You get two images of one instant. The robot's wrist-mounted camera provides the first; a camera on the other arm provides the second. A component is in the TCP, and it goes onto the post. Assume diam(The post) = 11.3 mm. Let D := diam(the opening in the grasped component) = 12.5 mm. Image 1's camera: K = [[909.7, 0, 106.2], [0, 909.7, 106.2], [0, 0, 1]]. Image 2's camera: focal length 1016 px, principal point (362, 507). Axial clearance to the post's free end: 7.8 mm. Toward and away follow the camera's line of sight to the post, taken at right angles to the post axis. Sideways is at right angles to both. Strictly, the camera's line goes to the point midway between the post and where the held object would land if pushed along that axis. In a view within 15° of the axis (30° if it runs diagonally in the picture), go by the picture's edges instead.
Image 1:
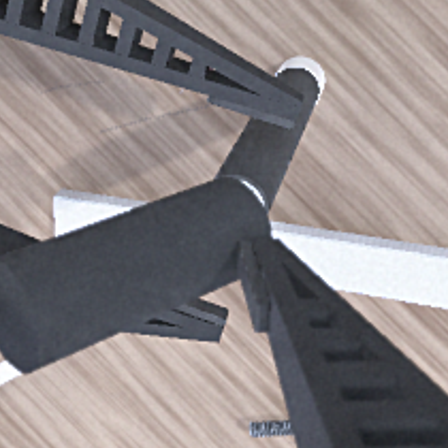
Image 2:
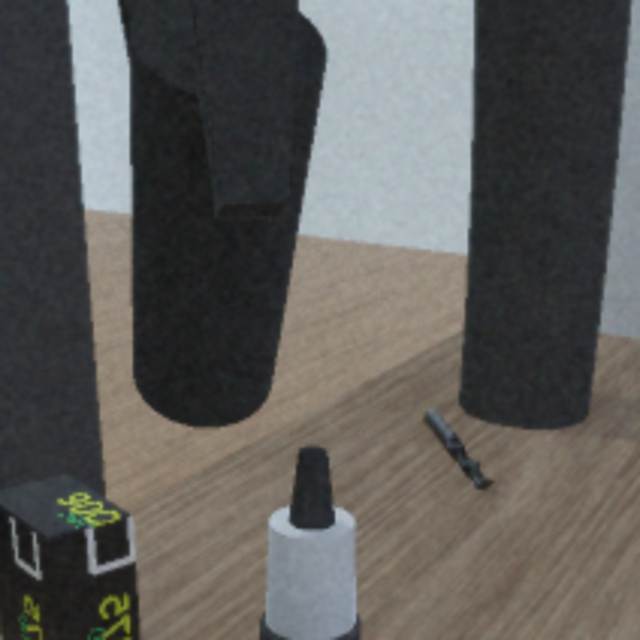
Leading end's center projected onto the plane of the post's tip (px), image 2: (205, 437)
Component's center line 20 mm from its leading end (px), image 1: (139, 263)
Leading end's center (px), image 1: (237, 224)
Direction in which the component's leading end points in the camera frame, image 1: [0.81, -0.22, 0.55]
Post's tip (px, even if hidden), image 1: (207, 259)

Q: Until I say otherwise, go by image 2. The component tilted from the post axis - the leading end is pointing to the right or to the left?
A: Left

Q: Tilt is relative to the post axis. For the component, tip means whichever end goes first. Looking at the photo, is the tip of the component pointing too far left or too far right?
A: It's pointing too far left.
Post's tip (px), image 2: (313, 451)
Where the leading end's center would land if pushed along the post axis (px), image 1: (247, 204)
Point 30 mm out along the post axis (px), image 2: (317, 182)
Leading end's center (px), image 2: (203, 374)

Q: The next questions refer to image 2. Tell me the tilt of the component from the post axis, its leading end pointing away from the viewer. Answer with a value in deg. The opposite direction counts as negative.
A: 33.4

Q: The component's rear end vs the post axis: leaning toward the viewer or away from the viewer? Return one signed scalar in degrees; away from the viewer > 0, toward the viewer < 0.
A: -33.4
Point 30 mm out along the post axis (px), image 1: (157, 356)
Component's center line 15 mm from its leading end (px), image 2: (211, 281)

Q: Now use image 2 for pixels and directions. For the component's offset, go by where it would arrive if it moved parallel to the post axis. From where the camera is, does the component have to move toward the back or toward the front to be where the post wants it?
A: front

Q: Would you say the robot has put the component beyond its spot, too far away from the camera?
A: Yes

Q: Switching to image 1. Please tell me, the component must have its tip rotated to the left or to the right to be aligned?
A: To the left.

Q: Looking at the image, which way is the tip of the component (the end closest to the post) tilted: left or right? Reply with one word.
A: right
